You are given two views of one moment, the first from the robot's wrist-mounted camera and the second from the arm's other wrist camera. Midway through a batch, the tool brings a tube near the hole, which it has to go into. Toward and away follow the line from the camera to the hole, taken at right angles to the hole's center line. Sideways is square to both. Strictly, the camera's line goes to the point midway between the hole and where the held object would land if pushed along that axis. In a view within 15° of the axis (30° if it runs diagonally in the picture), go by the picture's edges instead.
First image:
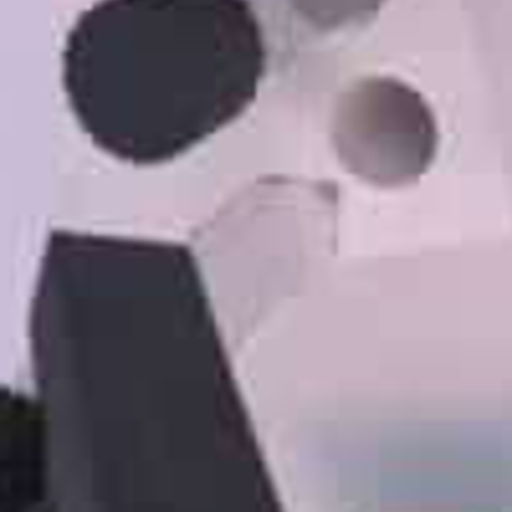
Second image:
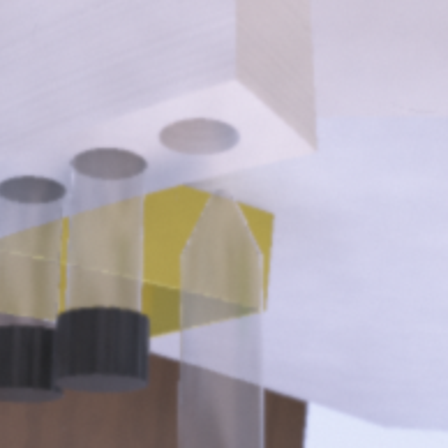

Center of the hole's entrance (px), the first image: [382, 133]
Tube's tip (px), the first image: [329, 192]
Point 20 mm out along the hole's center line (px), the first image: [304, 191]
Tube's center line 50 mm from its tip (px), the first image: [112, 382]
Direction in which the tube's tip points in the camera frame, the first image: [0.57, -0.51, 0.64]
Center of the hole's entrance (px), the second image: [199, 137]
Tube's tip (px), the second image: [221, 193]
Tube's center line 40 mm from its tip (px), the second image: [221, 413]
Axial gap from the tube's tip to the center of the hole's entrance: 1.1 cm
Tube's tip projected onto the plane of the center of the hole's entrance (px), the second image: [221, 139]
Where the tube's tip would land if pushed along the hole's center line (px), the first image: [370, 160]
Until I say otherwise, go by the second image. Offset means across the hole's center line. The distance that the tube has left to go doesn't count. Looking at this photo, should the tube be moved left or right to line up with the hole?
It should be moved left.
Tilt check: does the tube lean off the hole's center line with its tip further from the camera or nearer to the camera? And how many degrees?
Further, 3 degrees
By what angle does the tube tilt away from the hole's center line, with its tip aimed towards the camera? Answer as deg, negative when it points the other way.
-3
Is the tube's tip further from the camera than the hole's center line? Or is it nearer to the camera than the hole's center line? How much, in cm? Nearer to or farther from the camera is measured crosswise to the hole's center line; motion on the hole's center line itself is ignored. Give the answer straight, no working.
Further, 0.1 cm
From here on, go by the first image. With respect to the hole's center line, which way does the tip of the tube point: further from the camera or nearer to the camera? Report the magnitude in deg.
Further, 2 degrees
